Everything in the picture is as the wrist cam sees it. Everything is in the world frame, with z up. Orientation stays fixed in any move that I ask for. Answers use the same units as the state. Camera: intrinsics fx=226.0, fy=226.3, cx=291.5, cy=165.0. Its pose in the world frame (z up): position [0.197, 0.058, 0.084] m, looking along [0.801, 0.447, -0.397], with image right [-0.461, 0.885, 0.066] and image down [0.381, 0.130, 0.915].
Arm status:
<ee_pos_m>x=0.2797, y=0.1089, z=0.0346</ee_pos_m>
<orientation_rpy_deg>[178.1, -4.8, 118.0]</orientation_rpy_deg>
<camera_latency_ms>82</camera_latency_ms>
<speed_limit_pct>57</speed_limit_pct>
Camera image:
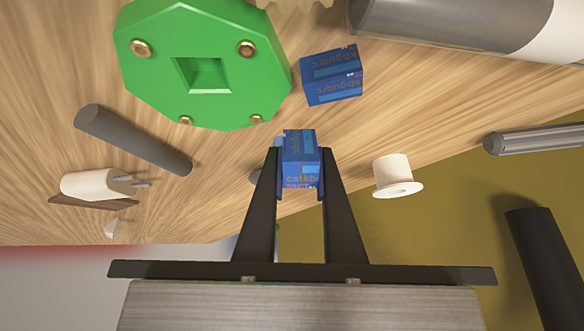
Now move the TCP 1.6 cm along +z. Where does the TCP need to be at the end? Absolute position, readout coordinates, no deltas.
x=0.2797, y=0.1089, z=0.0506
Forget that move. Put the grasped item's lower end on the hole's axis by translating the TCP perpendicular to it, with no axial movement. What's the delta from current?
x=-0.0115, y=-0.0482, z=0.0000
